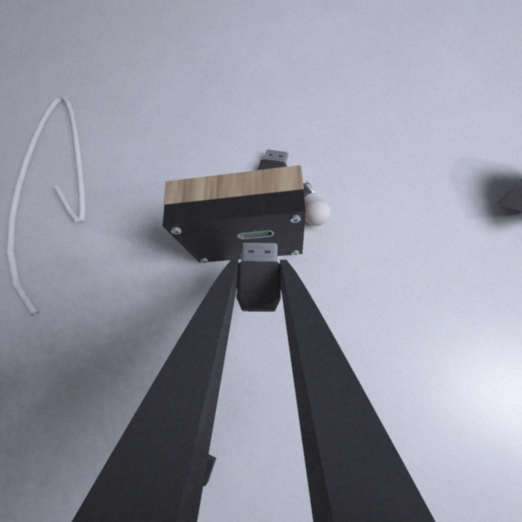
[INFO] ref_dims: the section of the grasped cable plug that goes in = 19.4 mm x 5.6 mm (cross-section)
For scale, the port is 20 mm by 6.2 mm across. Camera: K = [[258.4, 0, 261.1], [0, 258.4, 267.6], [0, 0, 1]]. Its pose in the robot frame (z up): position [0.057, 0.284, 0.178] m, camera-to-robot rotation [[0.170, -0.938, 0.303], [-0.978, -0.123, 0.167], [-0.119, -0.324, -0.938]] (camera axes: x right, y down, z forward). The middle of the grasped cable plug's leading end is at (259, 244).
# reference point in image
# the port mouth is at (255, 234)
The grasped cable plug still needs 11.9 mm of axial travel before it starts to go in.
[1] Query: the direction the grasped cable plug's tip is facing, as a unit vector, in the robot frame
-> [0.99, 0.16, -0.04]

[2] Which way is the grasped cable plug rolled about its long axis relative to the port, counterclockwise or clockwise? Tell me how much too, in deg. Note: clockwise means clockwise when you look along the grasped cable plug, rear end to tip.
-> Clockwise, 7.7°

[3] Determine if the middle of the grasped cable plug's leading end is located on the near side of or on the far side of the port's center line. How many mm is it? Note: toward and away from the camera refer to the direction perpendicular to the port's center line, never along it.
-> Near side, 11.3 mm

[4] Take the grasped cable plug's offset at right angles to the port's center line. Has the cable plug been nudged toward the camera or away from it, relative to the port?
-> Toward it

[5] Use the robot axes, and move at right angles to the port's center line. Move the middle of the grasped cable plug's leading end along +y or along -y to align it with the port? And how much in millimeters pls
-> +y, 3.2 mm

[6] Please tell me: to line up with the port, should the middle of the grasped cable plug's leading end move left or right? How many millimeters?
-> Left, 2.0 mm

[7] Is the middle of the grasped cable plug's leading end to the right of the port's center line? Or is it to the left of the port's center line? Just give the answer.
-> Right

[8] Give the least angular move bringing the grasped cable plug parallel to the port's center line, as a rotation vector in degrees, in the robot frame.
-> [0, -2, 3]

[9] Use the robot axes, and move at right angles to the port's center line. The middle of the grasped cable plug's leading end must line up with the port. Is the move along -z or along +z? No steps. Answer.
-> -z

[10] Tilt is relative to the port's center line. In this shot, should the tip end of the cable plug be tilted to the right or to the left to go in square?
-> It should be tilted to the left.
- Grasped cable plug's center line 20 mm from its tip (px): (258, 279)
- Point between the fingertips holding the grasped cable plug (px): (259, 266)
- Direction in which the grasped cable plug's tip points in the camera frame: [0.01, -0.93, 0.36]
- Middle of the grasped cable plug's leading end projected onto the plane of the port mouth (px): (258, 225)
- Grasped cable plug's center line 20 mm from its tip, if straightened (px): (261, 279)
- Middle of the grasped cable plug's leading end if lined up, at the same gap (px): (256, 253)
